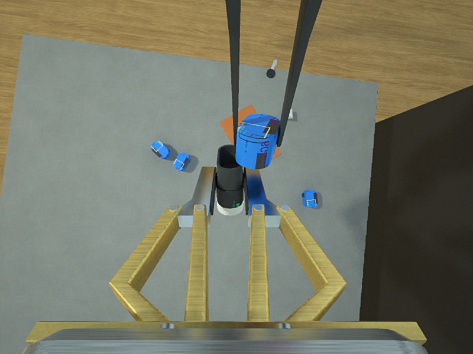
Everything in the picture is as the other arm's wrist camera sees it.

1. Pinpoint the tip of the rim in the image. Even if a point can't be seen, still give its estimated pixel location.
(229, 156)
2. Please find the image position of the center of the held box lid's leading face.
(255, 154)
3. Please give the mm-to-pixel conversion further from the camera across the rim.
0.8
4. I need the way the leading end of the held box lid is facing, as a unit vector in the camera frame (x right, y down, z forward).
[-0.04, 0.78, 0.62]
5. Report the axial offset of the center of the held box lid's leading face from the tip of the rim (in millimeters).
1.2 mm
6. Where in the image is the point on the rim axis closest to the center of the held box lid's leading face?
(229, 154)
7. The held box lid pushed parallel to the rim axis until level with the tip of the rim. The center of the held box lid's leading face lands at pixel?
(255, 156)
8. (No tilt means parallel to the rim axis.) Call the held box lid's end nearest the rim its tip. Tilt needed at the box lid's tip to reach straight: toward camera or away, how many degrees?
Away, 3°
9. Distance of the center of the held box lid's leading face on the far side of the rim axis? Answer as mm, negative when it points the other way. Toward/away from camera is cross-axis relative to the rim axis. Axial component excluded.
1.4
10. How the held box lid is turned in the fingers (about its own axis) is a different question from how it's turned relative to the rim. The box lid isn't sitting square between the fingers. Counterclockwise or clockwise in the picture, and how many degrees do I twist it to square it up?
Counterclockwise, 20°
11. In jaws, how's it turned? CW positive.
+20°
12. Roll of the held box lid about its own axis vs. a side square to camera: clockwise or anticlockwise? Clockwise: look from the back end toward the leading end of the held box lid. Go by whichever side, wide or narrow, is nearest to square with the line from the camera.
Clockwise
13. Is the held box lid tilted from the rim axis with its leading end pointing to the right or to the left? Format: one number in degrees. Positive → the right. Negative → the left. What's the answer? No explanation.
-2
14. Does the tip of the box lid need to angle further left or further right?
Further right
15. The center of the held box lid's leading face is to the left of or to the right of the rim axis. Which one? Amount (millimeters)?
Right, 17.7 mm
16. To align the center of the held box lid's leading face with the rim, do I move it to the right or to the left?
Left
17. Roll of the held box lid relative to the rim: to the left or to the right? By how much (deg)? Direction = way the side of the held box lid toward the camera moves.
Left, 20 deg
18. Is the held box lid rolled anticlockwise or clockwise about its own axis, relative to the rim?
Clockwise
